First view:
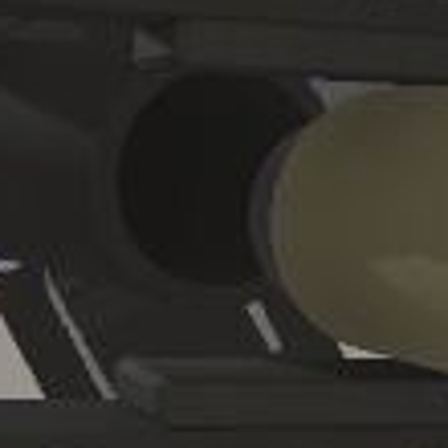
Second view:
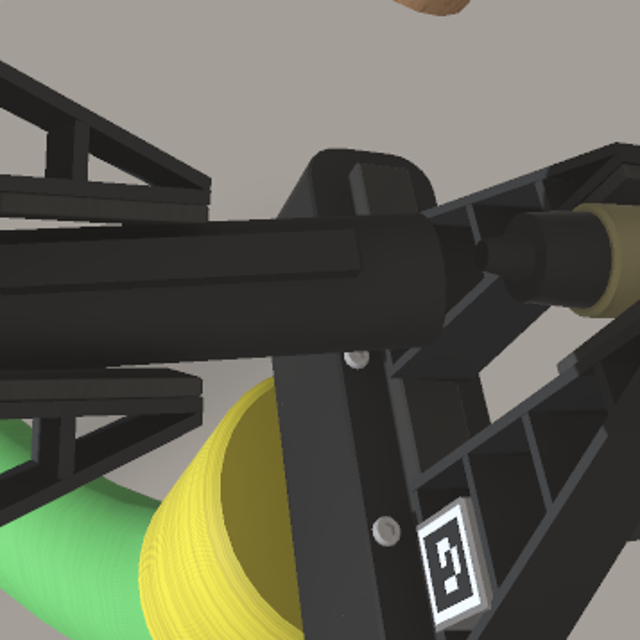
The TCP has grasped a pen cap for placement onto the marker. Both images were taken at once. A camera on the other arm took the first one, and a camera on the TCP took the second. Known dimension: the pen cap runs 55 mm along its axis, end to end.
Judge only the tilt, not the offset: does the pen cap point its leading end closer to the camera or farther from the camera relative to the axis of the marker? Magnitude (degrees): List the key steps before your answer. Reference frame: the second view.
If it were straight, the pen cap would be seen about 66° from end-on
It's seen about 71° from end-on
Its tail end leans 71 - 66 = 5° farther from the camera, so its leading end points closer to the camera
Final answer: 5° closer
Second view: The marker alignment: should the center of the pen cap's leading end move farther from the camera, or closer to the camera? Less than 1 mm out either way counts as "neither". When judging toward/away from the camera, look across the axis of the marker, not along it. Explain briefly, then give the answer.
The second view: leading end at [423, 279], marker at [481, 255]
The first view: leading end at [222, 176], marker at [310, 210]
Let g be the gap along the axis, d the offset away from the second view's camera, and s the offset downward in the second view
s ≈ 3.5 mm
In the second view it looks 7.3 mm out along the axis: 0.89 g + 0.46 d - 0.01 s = 7.3
In the first view it looks 6.0 mm out along the axis: 0.33 g + 0.77 d + 0.55 s = 6.0
Solving: g = 7.1 mm, d = 2.3 mm
Final answer: Closer
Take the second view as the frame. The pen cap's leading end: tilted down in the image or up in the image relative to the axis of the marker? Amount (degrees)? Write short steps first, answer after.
Leading end at [423, 279]
50 mm back along its center line: [40, 299]
If it were straight, that would be at [40, 264]
The difference has a component of 35.8 px down in the image
At about 8.15 px/mm, that's 35.8 / 8.15 = 4.4 mm
Its tail end leans asin(4.4 / 50) = 5° that way, so its leading end points up in the image
Final answer: 5° up
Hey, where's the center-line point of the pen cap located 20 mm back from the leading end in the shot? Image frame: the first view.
[110, 161]
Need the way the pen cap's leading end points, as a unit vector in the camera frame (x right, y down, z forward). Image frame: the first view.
[0.59, 0.01, -0.81]
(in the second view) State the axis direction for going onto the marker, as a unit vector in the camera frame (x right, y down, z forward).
[0.98, 0.05, 0.21]
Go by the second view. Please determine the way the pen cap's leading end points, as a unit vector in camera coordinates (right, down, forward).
[0.99, -0.04, 0.13]
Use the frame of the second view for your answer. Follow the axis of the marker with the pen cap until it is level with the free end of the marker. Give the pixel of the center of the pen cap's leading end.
[473, 281]
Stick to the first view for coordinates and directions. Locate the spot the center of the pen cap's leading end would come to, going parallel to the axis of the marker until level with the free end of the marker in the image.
[256, 179]
